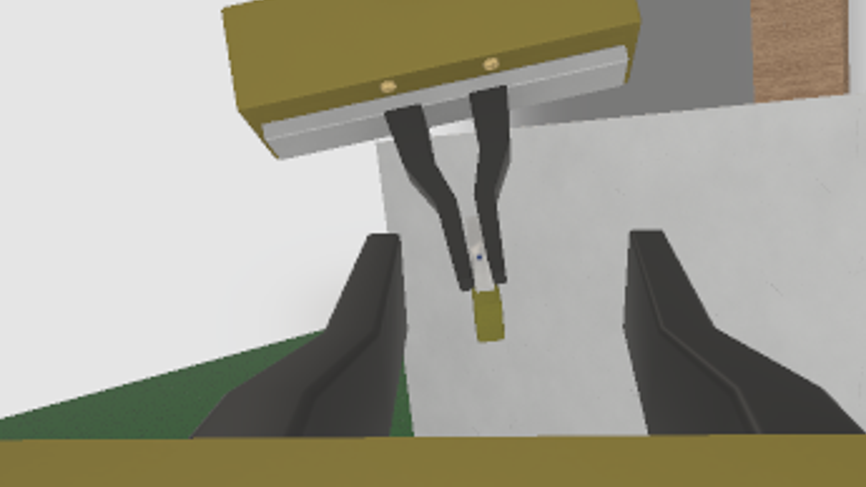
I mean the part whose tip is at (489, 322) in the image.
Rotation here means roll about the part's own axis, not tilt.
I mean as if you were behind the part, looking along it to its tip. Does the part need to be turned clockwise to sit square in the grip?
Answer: yes
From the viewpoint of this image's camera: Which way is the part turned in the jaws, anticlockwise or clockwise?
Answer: clockwise
